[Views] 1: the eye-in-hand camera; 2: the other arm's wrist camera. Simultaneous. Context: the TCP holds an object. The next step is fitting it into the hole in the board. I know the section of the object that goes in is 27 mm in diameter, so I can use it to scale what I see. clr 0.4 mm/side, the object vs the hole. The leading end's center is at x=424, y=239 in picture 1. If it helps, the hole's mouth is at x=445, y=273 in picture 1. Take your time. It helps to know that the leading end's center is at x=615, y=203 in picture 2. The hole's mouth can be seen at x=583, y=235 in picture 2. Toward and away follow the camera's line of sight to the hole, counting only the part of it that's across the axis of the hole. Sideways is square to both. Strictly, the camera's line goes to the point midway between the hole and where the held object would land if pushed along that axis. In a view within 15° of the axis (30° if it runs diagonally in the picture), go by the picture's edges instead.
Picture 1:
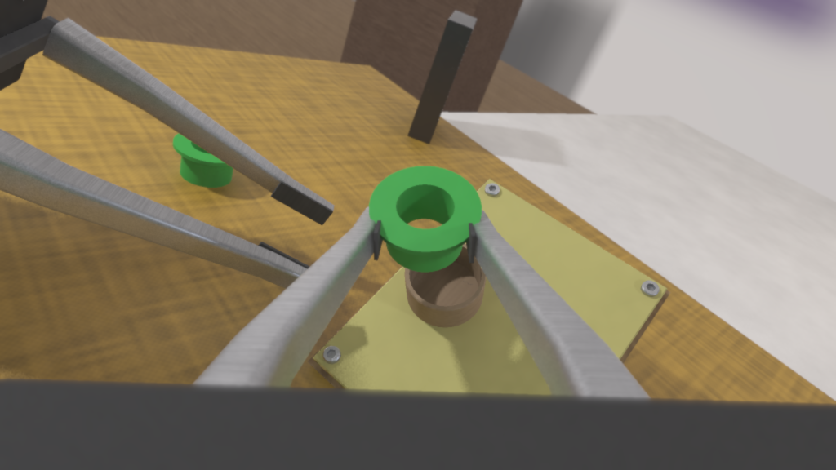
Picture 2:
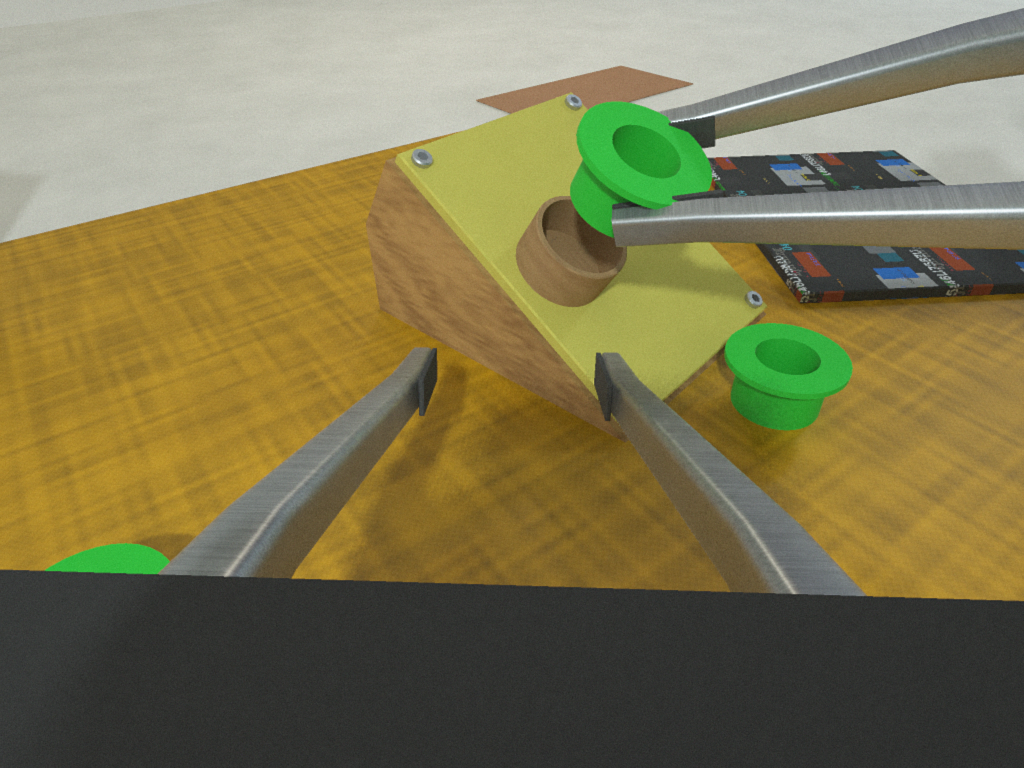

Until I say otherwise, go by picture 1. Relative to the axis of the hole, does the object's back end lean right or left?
Right
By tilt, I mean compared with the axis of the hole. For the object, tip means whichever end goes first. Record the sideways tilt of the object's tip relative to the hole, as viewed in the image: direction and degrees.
Left, 2°
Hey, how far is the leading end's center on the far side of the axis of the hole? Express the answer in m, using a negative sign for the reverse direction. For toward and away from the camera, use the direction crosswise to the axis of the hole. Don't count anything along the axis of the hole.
0.0013
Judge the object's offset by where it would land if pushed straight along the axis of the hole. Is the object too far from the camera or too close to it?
Too far from the camera, by 1.3 mm.
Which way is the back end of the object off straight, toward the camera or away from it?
Away from the camera, by 5°.
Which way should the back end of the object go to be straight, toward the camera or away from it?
Toward the camera, by 5°.
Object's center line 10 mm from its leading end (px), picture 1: x=424, y=221
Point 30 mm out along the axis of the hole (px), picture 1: x=446, y=230
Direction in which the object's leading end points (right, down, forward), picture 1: [-0.01, 0.61, 0.79]
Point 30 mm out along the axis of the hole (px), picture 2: x=635, y=165
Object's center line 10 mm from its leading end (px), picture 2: x=632, y=175
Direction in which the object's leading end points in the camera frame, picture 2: [-0.29, 0.50, 0.81]
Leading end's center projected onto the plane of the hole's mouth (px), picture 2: x=578, y=252
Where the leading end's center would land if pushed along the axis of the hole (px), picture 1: x=425, y=270
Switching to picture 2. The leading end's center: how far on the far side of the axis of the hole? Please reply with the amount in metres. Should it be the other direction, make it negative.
-0.0074
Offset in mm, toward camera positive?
7.4 mm
